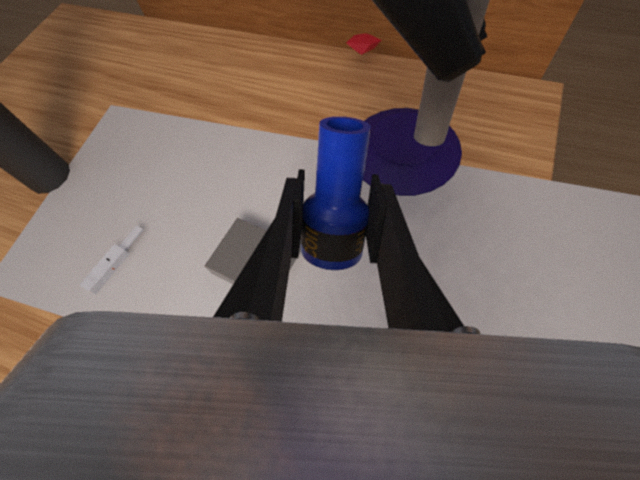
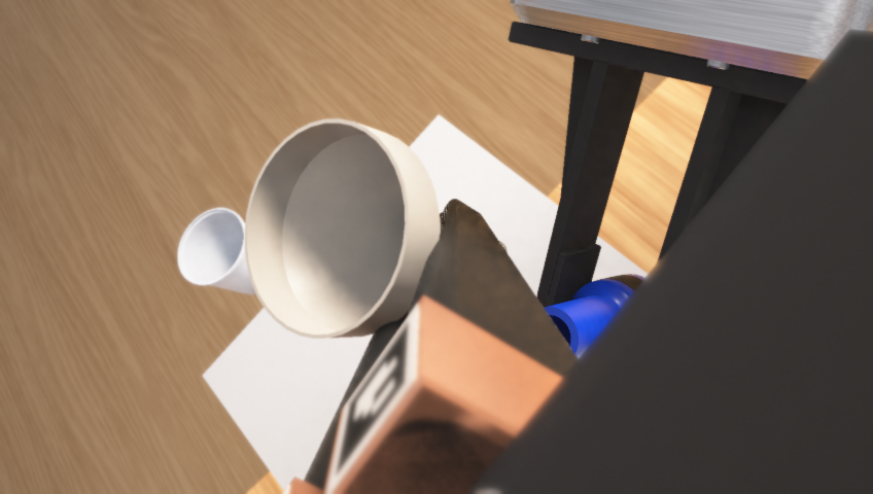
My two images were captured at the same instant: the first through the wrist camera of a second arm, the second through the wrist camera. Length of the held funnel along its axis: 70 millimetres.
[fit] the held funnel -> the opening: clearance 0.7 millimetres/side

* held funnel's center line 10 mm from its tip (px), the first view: (438, 102)
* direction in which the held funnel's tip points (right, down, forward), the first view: [0.00, 0.68, 0.73]
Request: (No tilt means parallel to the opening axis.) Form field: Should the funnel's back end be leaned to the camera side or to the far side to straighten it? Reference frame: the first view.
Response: The back end should be leaned 10.6° to the far side.
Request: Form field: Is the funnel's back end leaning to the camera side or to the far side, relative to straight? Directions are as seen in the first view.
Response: The back end leans 10.6° to the camera side.
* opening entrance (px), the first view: (345, 124)
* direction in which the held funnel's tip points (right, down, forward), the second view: [0.55, 0.08, 0.83]
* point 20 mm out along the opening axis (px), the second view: (509, 349)
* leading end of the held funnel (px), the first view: (429, 137)
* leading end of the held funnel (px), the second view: (494, 254)
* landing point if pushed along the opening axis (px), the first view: (426, 148)
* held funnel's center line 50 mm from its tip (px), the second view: (382, 237)
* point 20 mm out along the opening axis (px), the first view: (352, 53)
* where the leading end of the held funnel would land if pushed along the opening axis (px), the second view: (501, 253)
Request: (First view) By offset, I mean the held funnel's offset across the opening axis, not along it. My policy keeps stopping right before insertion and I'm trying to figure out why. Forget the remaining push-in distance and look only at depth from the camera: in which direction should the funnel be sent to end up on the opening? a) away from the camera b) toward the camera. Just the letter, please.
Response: a
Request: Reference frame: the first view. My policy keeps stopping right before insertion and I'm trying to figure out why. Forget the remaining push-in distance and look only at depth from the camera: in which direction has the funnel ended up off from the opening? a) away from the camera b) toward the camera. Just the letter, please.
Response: b
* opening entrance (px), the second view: (551, 336)
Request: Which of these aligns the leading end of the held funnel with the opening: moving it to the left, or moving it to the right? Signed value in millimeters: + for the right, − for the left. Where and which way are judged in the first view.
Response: -24.5
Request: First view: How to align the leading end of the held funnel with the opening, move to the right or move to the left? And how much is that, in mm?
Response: left, 24.5 mm
